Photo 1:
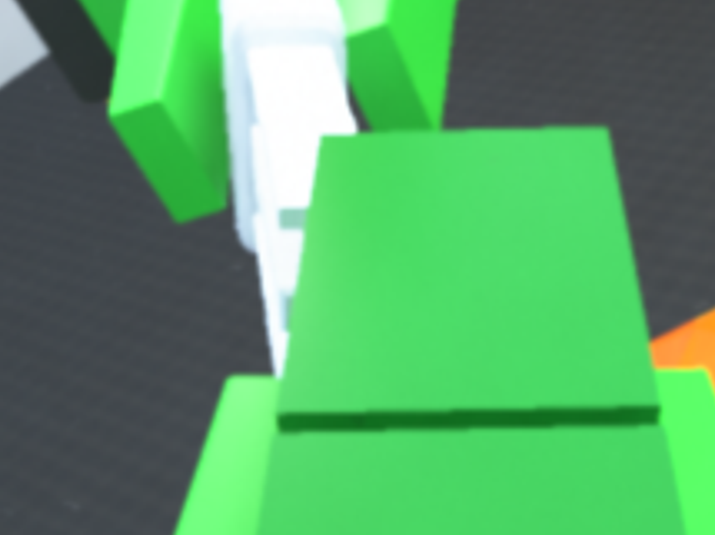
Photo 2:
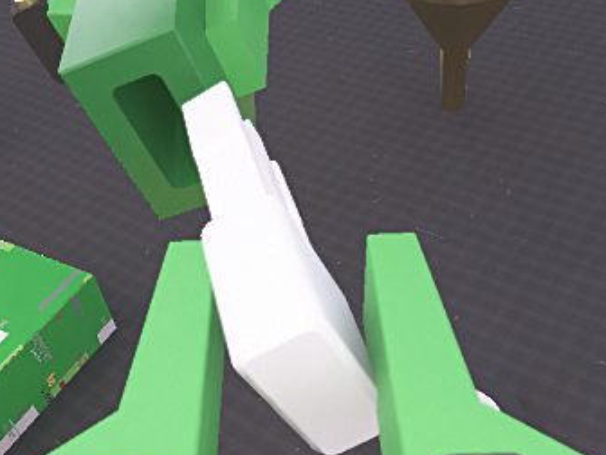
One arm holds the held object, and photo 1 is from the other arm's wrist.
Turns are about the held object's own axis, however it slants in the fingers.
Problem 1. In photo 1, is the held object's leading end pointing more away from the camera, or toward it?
toward

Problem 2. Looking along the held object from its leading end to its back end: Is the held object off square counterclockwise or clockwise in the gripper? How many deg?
clockwise, 24.1°

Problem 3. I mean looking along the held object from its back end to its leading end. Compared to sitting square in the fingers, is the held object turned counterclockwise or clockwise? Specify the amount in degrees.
counterclockwise, 24.1°

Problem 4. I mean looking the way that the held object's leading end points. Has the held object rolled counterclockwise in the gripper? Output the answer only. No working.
yes
